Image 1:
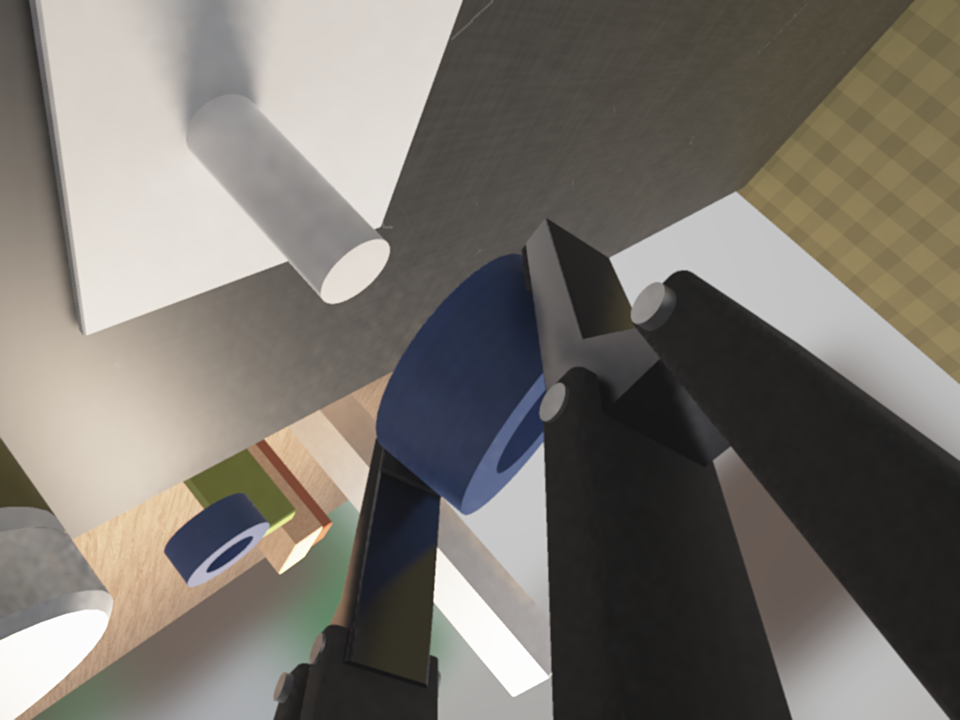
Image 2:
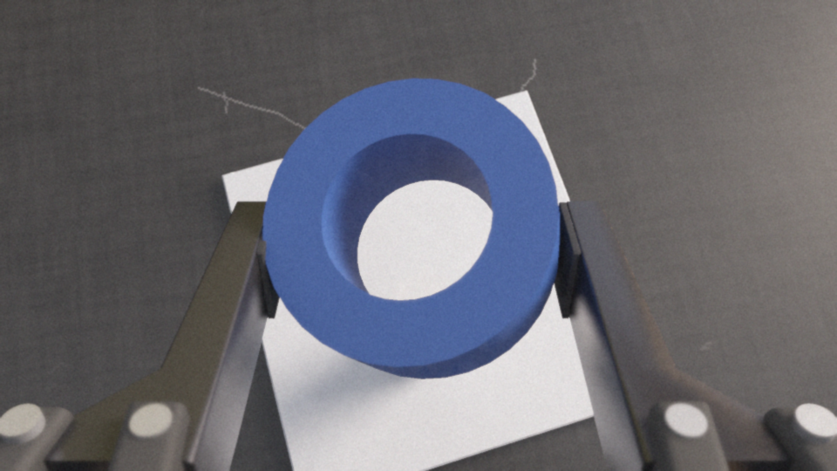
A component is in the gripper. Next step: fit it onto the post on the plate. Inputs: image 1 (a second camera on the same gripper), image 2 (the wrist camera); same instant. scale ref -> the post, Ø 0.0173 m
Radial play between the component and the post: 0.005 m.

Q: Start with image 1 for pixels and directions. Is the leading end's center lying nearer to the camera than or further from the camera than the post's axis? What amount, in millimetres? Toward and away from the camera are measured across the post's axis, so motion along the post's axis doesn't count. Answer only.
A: 6 mm further

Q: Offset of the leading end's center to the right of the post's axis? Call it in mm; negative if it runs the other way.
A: 4

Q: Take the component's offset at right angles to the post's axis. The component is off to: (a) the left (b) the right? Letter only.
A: b

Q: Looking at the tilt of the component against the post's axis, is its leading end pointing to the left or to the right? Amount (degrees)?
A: 9° left

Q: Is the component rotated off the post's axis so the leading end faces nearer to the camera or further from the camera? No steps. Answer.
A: Further
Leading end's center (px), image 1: x=458, y=354
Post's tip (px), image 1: x=356, y=272
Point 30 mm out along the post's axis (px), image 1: x=455, y=378
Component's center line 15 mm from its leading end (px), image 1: x=516, y=397
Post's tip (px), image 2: x=426, y=311
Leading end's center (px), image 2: x=428, y=249
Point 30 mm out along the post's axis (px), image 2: x=428, y=281
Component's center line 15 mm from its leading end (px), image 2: x=412, y=225
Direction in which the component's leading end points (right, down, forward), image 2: [0.19, 0.28, 0.94]
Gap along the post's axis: 25 mm
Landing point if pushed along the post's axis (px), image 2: x=427, y=280
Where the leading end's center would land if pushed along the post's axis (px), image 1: x=377, y=269
